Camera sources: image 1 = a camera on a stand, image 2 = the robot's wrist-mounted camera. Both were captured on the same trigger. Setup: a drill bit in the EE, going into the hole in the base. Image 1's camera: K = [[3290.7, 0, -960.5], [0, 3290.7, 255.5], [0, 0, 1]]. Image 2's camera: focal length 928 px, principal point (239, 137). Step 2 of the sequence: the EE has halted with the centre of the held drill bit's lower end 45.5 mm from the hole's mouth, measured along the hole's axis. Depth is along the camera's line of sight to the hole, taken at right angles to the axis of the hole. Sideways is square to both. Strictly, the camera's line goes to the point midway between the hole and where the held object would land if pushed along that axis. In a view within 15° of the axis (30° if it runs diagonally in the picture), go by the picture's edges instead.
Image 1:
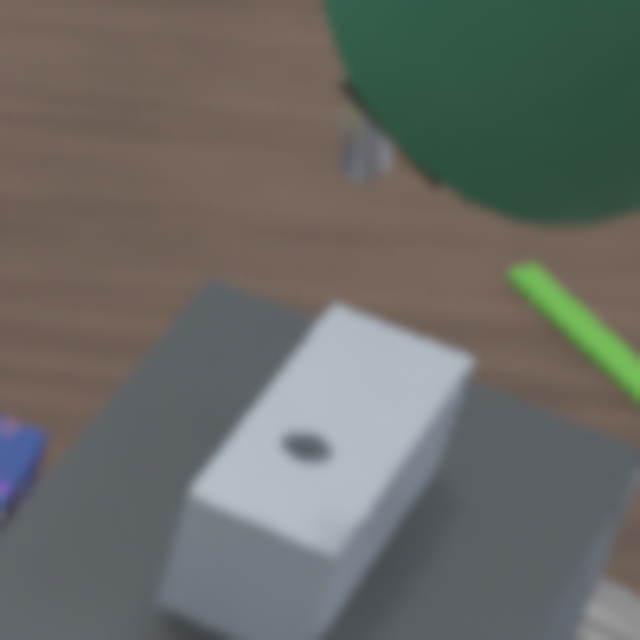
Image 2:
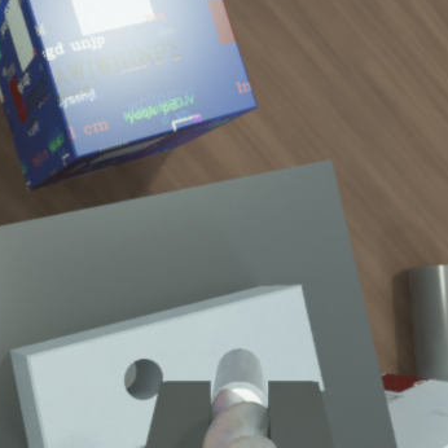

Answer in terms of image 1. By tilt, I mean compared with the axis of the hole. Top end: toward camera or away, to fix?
away

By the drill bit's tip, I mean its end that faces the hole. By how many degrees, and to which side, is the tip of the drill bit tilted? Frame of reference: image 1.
6° to the right

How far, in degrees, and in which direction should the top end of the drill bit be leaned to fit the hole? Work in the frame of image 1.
6° to the right

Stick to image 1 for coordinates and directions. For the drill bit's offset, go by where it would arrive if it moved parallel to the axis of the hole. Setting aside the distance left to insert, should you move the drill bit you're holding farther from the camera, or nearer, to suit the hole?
Nearer

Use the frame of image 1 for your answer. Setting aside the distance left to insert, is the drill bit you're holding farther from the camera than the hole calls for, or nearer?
Farther

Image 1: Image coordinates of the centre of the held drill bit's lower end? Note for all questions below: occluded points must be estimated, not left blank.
(363, 165)

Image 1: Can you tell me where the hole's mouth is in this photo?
(307, 447)

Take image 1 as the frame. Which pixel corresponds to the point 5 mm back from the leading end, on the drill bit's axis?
(366, 143)

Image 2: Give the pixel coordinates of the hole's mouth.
(143, 379)

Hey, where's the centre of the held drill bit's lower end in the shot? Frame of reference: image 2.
(239, 371)

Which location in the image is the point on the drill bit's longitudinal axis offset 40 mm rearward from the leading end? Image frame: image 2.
(239, 426)

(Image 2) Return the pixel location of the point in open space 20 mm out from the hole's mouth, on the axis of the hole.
(177, 389)

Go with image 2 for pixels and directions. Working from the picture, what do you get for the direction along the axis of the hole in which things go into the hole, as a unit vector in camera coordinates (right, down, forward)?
[-0.37, 0.16, 0.92]

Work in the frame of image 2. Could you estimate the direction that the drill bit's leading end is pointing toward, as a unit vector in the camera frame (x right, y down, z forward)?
[0.00, 0.12, 0.99]

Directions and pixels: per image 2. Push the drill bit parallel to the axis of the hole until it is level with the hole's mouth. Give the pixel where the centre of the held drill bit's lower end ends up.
(147, 353)

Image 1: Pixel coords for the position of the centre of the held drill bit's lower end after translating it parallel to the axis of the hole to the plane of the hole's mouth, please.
(282, 429)
